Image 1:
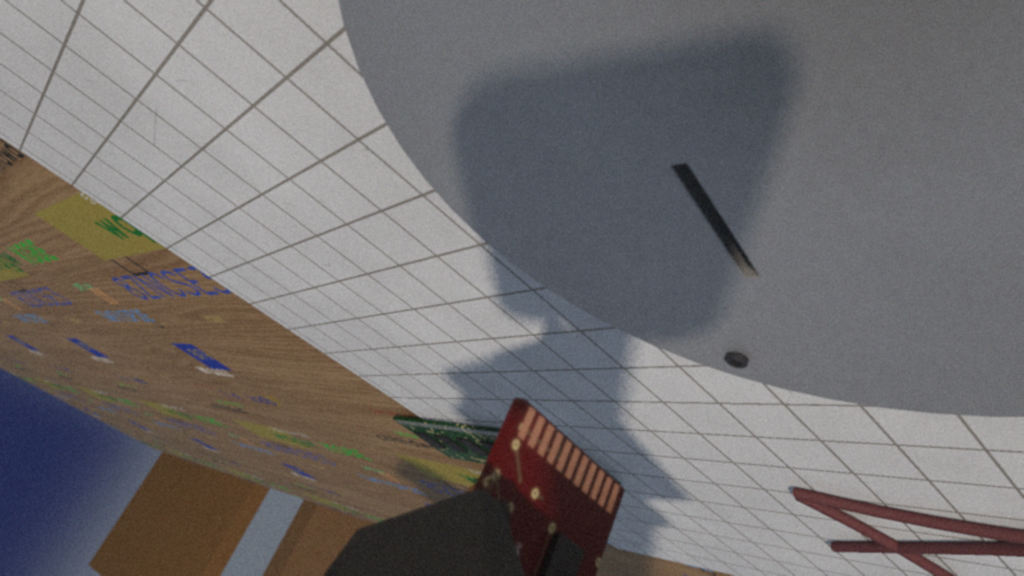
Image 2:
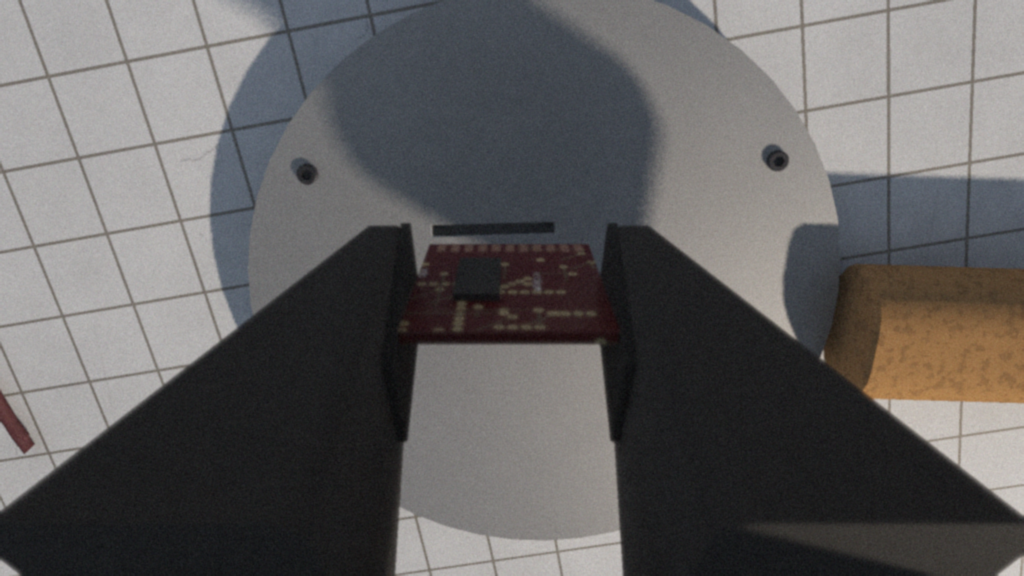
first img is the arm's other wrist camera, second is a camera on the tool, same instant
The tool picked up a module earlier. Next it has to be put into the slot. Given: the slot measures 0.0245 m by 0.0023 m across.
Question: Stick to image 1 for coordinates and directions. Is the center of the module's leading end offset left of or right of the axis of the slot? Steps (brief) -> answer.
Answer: Leading end at [574, 445], slot at [717, 225]
Gap along the axis ≈ 36.1 mm
Pushed straight in, it lands at [663, 214]
Its miss has a component of 55.0 px left
Scale that way ≈ 7.31 px/mm
Offset = 55.0 / 7.31 = 7.5 mm
Answer: left
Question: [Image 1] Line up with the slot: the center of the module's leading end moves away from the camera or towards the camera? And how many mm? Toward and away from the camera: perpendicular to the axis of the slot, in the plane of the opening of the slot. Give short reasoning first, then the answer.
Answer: Image 1: leading end at [574, 445], slot at [717, 225]
Image 2: leading end at [509, 248], slot at [493, 229]
Let g be the gap along the axis, d the offset away from image 1's camera, and s the offset to the right in image 1
s ≈ -7.5 mm
In image 1 it looks 29.9 mm out along the axis: 0.81 g + 0.59 d + 0.03 s = 29.9
In image 2 it looks 2.6 mm across the axis (right is positive): -0.86 d - 0.52 s = 2.6
Solving: g = 36.1 mm, d = 1.5 mm
Answer: towards, 1.5 mm
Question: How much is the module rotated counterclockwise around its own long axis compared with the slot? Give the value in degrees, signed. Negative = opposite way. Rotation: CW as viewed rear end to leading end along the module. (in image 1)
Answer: -2
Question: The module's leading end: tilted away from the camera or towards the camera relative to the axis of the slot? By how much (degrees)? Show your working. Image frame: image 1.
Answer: Leading end at [574, 445]
10 mm back along its center line: [543, 525]
If it were straight, that would be at [543, 525]
The difference has a component of 0.0 px away from the camera
At about 1.65 px/mm, that's 0.0 / 1.65 = 0.0 mm
Its rear end leans asin(0.0 / 10) = 0° that way
Answer: 0°
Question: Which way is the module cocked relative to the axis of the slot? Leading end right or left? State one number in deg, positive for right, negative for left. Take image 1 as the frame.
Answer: 0
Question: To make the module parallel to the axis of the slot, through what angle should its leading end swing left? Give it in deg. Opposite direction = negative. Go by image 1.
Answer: 0
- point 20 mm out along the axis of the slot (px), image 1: [675, 348]
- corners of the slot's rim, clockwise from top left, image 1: [670, 166], [686, 163], [759, 277], [744, 277]
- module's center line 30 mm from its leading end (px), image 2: [508, 327]
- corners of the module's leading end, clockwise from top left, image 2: [429, 243], [588, 243], [588, 253], [430, 253]
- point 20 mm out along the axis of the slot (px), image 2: [490, 260]
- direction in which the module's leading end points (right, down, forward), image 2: [0.00, -0.33, 0.94]
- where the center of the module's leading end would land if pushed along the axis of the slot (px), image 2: [509, 195]
